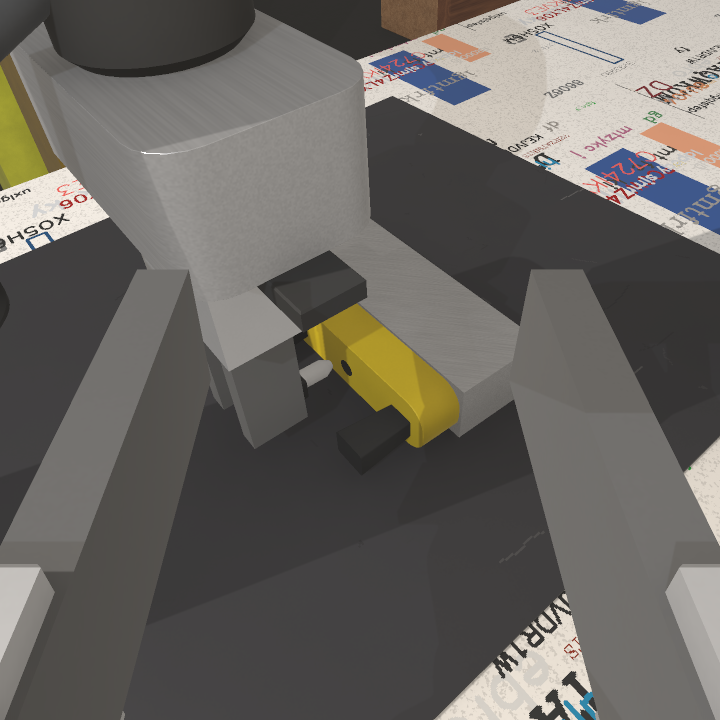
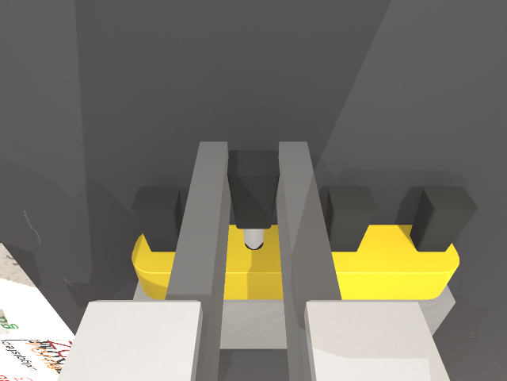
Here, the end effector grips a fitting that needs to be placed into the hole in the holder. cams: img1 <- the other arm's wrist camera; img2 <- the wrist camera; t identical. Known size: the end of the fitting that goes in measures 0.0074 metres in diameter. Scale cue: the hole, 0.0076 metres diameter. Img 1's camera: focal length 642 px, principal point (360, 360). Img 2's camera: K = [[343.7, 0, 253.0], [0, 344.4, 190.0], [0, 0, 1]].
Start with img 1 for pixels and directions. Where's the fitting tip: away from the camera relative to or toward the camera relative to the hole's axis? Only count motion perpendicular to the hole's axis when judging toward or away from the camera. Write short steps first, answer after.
Img 1: tip at (330, 364), hole at (346, 368)
Img 2: tip at (253, 245), hole at (254, 242)
Let g be the gap along the axis, d the offset away from img 1's camera, and s the offset downward in img 1
s ≈ -4.6 mm
In img 1 it looks 4.7 mm out along the axis: 0.93 g + 0.36 d = 4.7
In img 2 it looks -0.1 mm across the axis (right is positive): 0.62 d - 0.79 s = -0.1
Solving: g = 7.4 mm, d = -6.0 mm
Answer: toward
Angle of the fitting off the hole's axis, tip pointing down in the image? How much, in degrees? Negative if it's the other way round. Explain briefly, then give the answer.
Tip at (330, 364)
10 mm back along its center line: (309, 375)
If it were straight, that would be at (309, 376)
The difference has a component of 0.5 px up in the image
At about 2.55 px/mm, that's 0.5 / 2.55 = 0.2 mm
Its back end leans asin(0.2 / 10) = 1° that way, so its tip points down in the image
Answer: 1
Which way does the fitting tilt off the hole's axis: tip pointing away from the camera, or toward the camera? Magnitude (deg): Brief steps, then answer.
If it were straight, the fitting would be seen about 70° from end-on
It's seen about 68° from end-on
Its back end leans 70 - 68 = 2° toward the camera, so its tip points away from the camera
Answer: away, 2°
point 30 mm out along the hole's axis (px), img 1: (285, 403)
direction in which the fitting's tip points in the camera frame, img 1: [0.80, -0.44, 0.41]
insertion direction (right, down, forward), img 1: [0.80, -0.47, 0.38]
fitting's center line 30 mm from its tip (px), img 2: (253, 185)
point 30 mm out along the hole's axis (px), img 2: (254, 185)
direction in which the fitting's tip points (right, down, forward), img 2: [0.00, 0.73, 0.68]
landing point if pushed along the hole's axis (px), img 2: (253, 257)
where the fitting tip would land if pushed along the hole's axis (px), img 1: (345, 355)
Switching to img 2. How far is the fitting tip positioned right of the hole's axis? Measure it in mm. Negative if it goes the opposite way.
-0.1
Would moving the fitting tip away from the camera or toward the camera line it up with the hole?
away
